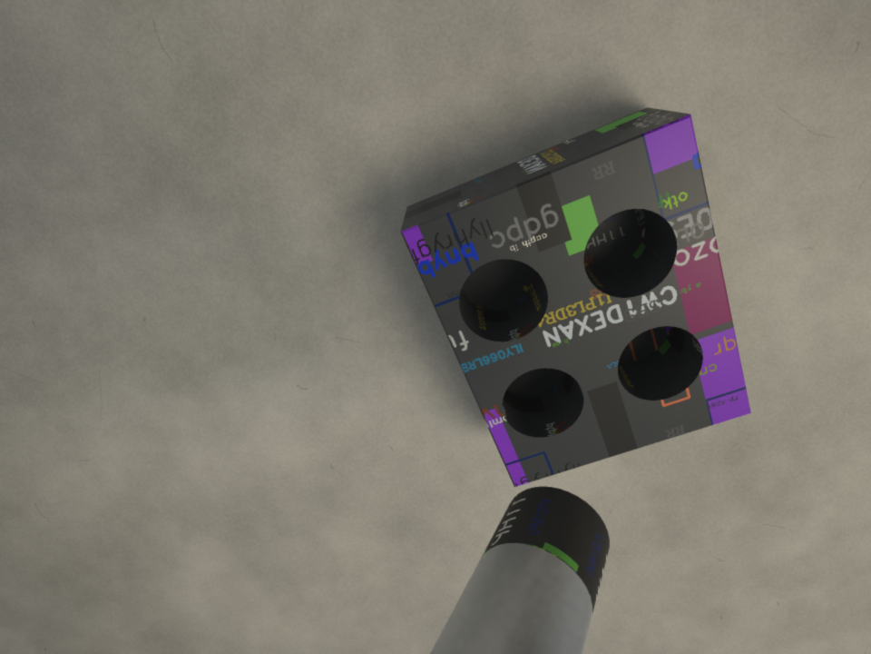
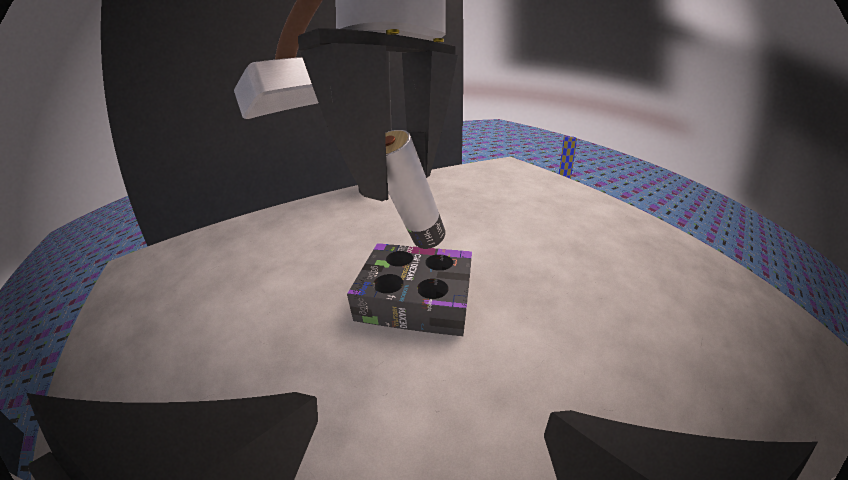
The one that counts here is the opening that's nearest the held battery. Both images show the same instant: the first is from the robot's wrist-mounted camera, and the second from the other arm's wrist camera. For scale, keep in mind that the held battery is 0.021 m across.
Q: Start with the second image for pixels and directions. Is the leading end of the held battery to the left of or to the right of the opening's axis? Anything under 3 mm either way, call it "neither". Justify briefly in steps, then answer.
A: Tip at (429, 235), opening at (432, 288)
Gap along the axis ≈ 46.2 mm
Pushed straight in, it lands at (429, 292)
Its miss has a component of 3.2 px to the left
Scale that way ≈ 1.41 px/mm
Offset = 3.2 / 1.41 = 2.3 mm
Answer: neither
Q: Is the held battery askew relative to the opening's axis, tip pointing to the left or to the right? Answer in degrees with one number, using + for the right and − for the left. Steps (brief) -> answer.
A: Tip at (429, 235)
50 mm back along its center line: (402, 174)
If it were straight, that would be at (428, 155)
The difference has a component of 24.8 px to the left
At about 1.92 px/mm, that's 24.8 / 1.92 = 12.9 mm
Its tail end leans asin(12.9 / 50) = 15° that way, so its tip points to the right
Answer: +15
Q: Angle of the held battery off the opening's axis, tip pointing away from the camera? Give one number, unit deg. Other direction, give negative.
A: +21
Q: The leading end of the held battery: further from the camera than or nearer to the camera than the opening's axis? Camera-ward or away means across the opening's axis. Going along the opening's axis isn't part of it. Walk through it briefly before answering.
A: The second image: tip at (429, 235), opening at (432, 288)
The first image: tip at (556, 529), opening at (542, 403)
Let g be the gap along the axis, d the offset away from the second image's camera, and s the offset to the right in the second image
s ≈ -2.3 mm
In the second image it looks 32.4 mm out along the axis: 0.76 g + 0.65 d = 32.4
In the first image it looks -4.8 mm across the axis (right is positive): 0.97 d + 0.23 s = -4.8
Solving: g = 46.4 mm, d = -4.4 mm
Answer: Nearer
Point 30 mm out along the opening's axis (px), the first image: (564, 475)
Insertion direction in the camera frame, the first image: [0.00, -0.42, 0.91]
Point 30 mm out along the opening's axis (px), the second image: (432, 253)
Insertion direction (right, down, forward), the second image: [0.02, 0.86, 0.51]
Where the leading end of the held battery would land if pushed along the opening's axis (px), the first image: (525, 404)
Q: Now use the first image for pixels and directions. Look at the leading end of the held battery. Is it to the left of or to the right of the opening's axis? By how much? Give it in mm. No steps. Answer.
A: Left, 4.8 mm
